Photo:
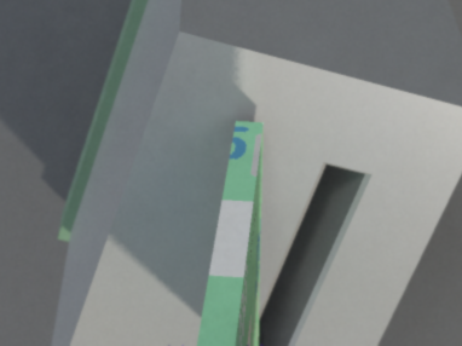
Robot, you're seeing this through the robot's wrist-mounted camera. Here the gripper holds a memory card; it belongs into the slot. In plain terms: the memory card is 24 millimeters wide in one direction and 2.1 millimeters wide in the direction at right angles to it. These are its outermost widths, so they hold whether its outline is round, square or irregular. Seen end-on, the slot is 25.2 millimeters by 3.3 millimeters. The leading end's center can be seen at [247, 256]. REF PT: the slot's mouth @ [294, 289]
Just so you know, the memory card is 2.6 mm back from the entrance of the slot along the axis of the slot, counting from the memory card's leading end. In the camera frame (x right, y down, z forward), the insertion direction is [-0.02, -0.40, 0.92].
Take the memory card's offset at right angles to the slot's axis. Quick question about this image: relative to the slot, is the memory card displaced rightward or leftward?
It's displaced leftward.
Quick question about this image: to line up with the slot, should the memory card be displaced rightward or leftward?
It should be displaced rightward.
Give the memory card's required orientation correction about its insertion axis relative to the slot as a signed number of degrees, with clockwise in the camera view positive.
17°
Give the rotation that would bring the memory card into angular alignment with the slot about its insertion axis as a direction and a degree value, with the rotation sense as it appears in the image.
clockwise 17 deg
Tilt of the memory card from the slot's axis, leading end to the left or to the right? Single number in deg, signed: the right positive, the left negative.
5
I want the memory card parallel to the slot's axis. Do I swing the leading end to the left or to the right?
left
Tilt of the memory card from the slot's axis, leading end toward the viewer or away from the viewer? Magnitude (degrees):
away, 8°
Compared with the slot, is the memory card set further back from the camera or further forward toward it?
Further forward
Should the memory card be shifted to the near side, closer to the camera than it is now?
No
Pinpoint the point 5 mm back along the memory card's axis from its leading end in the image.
[242, 296]
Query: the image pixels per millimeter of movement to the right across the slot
12.0
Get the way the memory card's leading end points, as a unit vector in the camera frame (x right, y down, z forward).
[0.08, -0.28, 0.96]
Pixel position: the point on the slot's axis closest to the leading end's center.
[296, 312]
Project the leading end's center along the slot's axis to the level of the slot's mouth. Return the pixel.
[246, 234]
